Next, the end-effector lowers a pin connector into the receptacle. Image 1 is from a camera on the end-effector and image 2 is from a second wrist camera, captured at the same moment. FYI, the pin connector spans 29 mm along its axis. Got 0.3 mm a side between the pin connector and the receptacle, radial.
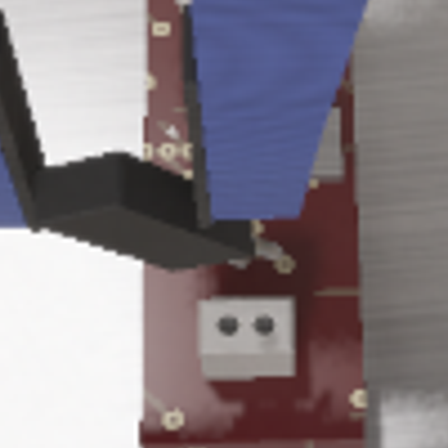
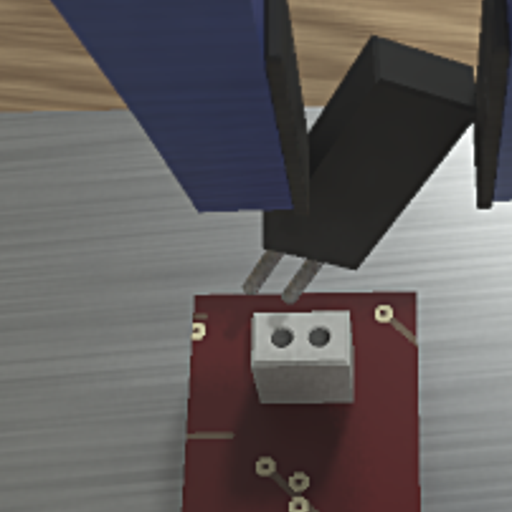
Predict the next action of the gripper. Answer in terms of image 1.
Tilt the pin connector's tail end 28° right and 6° away from the camera, pivoting on its leading end. Move the pin connector 2 mm left and 2 mm towards the camera. Then slide it straight in.
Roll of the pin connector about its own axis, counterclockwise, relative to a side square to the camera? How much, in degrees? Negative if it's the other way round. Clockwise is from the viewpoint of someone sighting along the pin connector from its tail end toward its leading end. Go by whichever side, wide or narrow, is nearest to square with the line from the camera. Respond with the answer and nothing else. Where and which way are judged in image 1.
+28
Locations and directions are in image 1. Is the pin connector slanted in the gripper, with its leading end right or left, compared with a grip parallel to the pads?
right
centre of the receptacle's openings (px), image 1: (246, 324)
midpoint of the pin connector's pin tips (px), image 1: (259, 256)
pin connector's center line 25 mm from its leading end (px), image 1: (103, 198)
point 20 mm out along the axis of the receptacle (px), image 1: (240, 253)
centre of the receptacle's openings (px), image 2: (300, 337)
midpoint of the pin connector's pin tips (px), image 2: (269, 293)
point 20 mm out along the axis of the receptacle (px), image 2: (280, 227)
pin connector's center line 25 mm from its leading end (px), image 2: (402, 106)
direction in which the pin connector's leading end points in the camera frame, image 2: [-0.45, 0.48, 0.75]
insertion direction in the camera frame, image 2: [0.01, 0.42, 0.91]
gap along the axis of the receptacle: 13 mm
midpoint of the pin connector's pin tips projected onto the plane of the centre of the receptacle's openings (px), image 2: (283, 358)
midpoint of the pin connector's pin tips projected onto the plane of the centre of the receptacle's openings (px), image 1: (261, 302)
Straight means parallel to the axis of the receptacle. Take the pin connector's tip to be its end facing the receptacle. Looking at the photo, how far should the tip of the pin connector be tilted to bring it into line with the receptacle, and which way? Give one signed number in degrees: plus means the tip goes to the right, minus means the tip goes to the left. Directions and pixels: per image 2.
28°
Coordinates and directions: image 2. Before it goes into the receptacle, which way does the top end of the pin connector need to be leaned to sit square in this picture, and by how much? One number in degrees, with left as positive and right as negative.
28°
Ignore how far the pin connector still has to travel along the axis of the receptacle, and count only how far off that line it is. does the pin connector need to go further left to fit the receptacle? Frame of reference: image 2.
no
